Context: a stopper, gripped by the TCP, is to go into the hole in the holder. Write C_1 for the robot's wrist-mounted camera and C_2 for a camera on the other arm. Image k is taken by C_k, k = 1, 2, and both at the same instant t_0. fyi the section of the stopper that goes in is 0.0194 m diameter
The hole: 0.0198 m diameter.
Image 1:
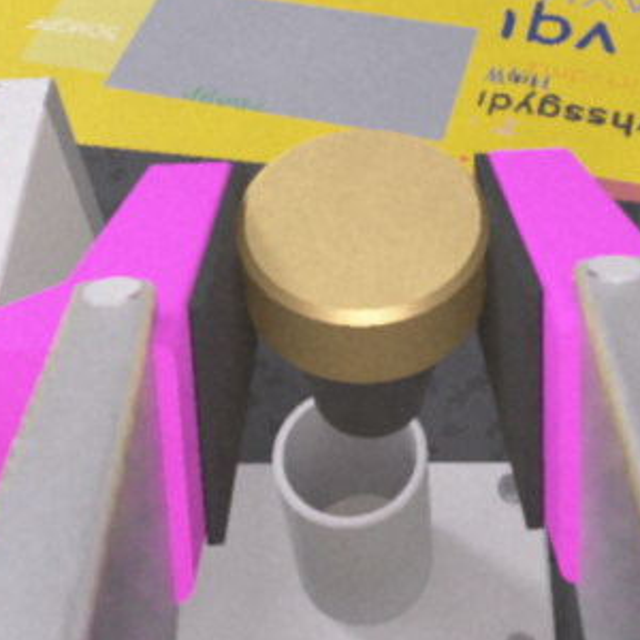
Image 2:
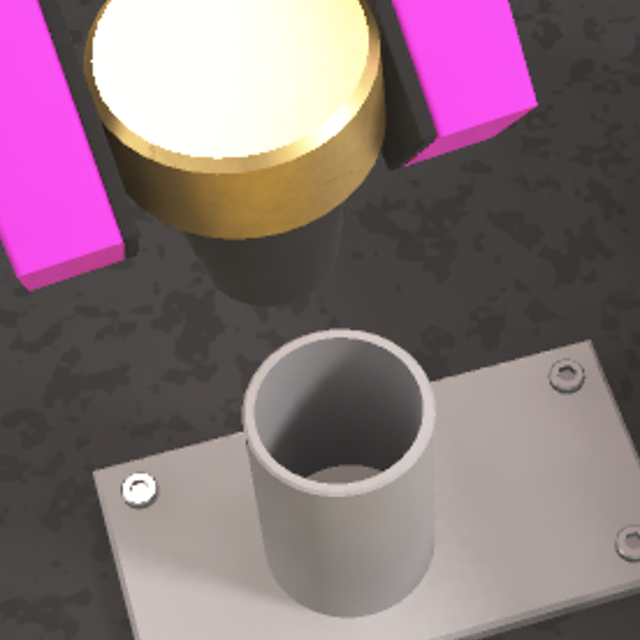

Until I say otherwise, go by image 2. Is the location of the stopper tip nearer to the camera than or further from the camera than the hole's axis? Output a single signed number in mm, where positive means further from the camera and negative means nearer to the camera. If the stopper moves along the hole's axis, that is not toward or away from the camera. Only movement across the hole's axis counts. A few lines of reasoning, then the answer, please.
Image 2: bottom at (269, 247), hole at (338, 409)
Image 1: bottom at (369, 386), hole at (349, 452)
Let g be the gap along the axis, d the offset away from image 2's camera, and s the offset to the right in image 2
s ≈ -5.7 mm
In image 2 it looks 17.7 mm out along the axis: 0.5 g + 0.87 d + 0.02 s = 17.7
In image 1 it looks 7.5 mm out along the axis: 0.48 g - 0.82 d + 0.3 s = 7.5
Solving: g = 27.3 mm, d = 4.8 mm
=> 4.8

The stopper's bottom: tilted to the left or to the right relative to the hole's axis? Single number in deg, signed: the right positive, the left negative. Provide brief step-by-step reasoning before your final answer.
Bottom at (269, 247)
30 mm back along its center line: (235, 69)
If it were straight, that would be at (246, 64)
The difference has a component of 11.5 px to the left
At about 10.87 px/mm, that's 11.5 / 10.87 = 1.1 mm
Its top leans asin(1.1 / 30) = 2° that way, so its bottom points to the right
=> 2

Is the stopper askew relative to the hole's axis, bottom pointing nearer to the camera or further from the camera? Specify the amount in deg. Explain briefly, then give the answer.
Bottom at (269, 247)
30 mm back along its center line: (235, 69)
If it were straight, that would be at (246, 64)
The difference has a component of 4.6 px nearer to the camera
At about 8.39 px/mm, that's 4.6 / 8.39 = 0.5 mm
Its top leans asin(0.5 / 30) = 1° that way, so its bottom points further from the camera
=> 1° further

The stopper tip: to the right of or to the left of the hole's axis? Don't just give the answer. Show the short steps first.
Bottom at (269, 247), hole at (338, 409)
Gap along the axis ≈ 27.3 mm
Pushed straight in, it lands at (286, 378)
Its miss has a component of 48.9 px to the left
Scale that way ≈ 8.53 px/mm
Offset = 48.9 / 8.53 = 5.7 mm
=> left
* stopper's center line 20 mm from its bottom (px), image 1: (365, 291)
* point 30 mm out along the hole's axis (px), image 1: (332, 336)
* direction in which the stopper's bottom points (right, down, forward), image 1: [0.01, 0.71, 0.70]
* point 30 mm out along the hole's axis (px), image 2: (326, 266)
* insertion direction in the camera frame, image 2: [-0.01, 0.50, 0.87]
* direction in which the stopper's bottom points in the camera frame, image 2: [0.03, 0.48, 0.88]
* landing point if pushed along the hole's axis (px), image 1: (381, 490)
